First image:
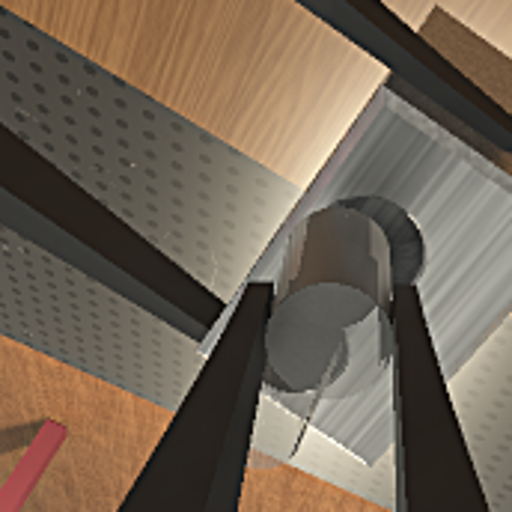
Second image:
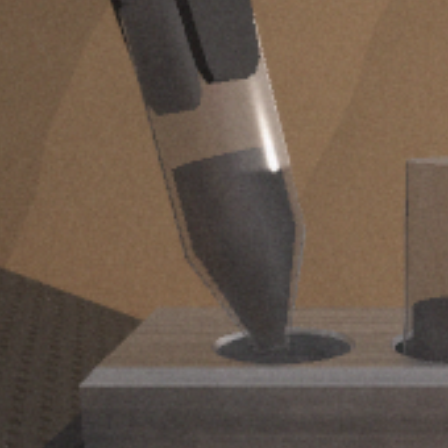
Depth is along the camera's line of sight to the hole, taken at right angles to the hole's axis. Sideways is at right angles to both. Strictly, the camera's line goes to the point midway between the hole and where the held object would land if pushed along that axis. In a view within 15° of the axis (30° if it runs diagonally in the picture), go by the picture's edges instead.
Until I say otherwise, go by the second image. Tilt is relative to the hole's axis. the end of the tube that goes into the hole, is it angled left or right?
right

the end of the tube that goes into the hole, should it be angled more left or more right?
left

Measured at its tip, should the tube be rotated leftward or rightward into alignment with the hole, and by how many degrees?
Leftward, 13°

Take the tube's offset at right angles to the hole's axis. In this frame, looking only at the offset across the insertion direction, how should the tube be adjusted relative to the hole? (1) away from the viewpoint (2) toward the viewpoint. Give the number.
1

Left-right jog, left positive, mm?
-1.5 mm

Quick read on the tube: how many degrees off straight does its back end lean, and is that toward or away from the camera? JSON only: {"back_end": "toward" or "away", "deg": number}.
{"back_end": "away", "deg": 7}
